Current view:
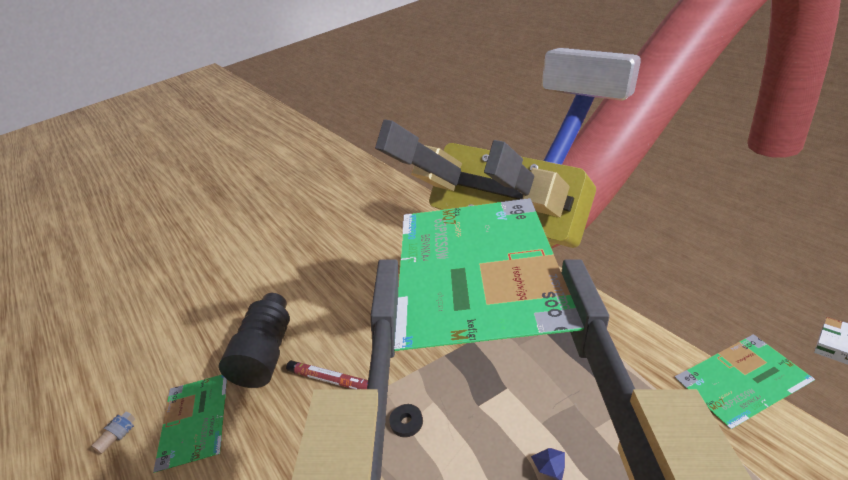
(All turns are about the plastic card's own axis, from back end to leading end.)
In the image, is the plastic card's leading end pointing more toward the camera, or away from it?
away
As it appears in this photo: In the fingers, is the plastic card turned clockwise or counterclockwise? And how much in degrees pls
8° counterclockwise
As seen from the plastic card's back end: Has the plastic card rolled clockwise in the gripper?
no
